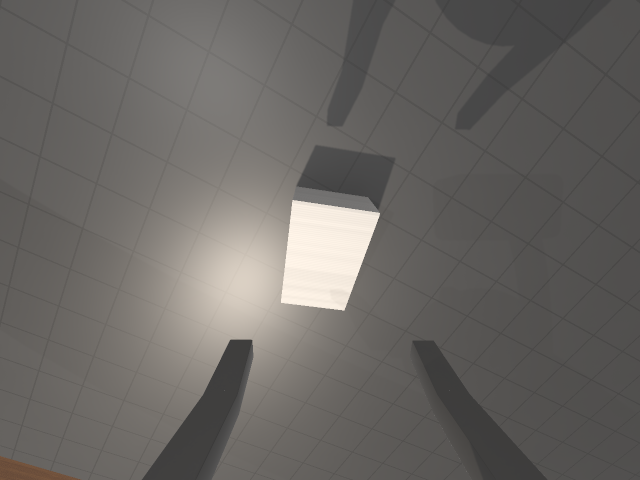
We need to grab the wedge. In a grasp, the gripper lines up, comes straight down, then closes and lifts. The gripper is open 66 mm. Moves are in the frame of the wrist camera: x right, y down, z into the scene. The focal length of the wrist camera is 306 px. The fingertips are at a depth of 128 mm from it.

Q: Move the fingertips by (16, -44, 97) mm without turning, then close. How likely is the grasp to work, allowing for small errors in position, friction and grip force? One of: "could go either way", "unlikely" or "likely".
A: unlikely

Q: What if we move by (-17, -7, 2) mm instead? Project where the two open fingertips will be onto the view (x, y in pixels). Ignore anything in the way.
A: (214, 330) and (370, 331)

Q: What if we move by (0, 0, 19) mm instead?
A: (261, 334) and (399, 335)

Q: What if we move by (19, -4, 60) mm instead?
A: (305, 307) and (412, 307)

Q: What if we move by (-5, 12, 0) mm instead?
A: (240, 377) and (399, 377)

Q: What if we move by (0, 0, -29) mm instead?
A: (232, 381) and (437, 381)

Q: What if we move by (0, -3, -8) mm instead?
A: (248, 348) and (416, 349)

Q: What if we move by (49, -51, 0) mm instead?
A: (371, 224) and (527, 227)
